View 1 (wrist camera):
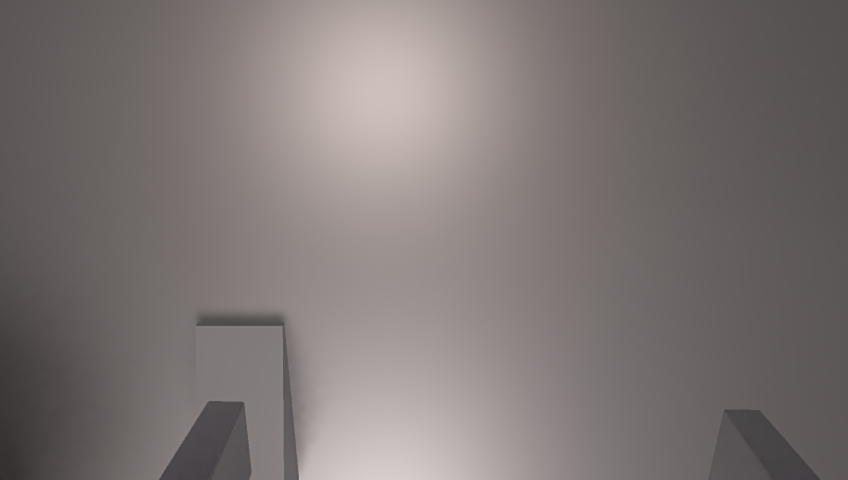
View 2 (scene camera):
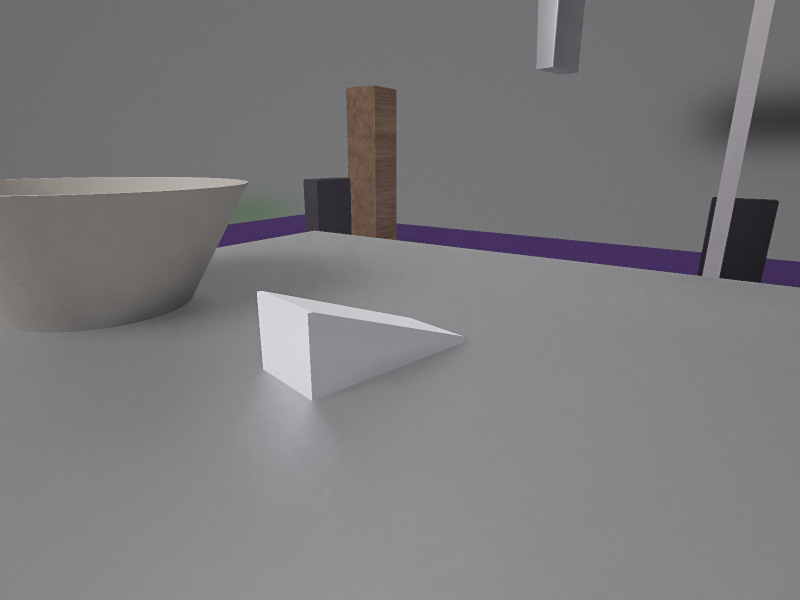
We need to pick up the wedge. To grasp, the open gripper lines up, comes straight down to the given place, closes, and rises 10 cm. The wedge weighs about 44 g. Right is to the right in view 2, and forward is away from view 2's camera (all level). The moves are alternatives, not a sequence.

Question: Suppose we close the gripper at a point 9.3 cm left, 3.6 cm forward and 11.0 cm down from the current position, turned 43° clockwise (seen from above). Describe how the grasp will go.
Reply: It slips out of the fingers as they lift.

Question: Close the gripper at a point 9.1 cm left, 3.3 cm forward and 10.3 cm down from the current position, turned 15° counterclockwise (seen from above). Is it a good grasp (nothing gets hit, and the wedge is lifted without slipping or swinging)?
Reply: No.

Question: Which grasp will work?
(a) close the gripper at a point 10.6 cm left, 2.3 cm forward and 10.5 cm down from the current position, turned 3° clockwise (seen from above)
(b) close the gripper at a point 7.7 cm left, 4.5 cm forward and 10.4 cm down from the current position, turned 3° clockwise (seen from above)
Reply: (a)

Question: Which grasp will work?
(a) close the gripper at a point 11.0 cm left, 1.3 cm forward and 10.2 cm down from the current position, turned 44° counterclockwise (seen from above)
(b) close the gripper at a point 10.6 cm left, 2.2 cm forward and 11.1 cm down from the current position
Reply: (b)

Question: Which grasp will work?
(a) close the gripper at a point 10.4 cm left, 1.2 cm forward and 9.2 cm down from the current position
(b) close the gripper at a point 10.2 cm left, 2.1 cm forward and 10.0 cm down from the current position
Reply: (b)
